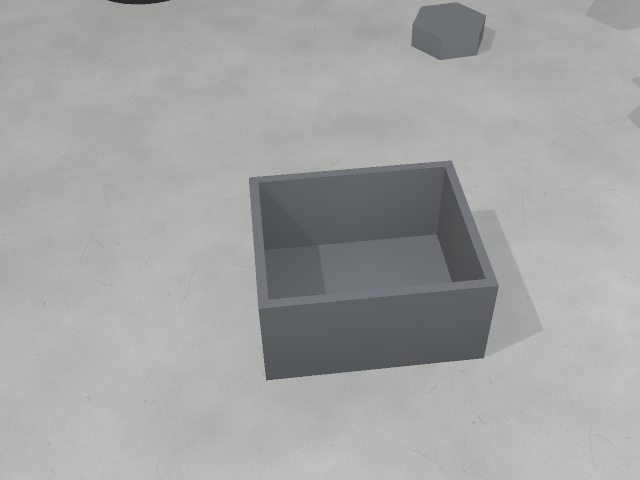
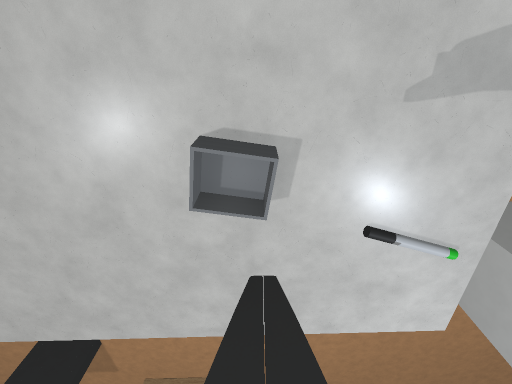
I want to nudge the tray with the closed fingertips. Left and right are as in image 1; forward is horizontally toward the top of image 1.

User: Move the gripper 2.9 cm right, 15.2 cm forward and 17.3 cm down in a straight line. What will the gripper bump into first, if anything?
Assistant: Nothing
